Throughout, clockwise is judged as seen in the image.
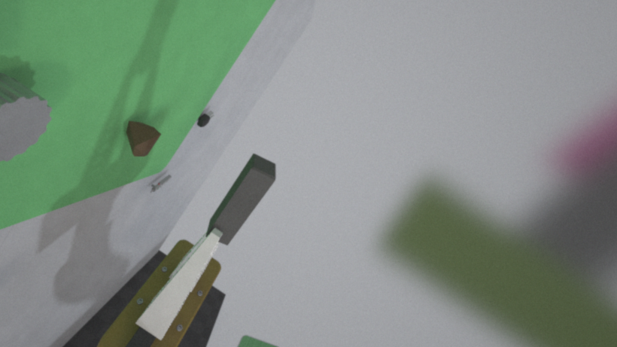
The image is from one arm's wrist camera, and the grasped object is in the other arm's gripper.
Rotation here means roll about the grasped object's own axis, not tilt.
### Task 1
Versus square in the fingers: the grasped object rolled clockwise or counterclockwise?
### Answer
counterclockwise

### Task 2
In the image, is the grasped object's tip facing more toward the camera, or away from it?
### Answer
toward

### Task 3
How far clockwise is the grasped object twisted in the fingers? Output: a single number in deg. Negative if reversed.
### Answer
-15.9
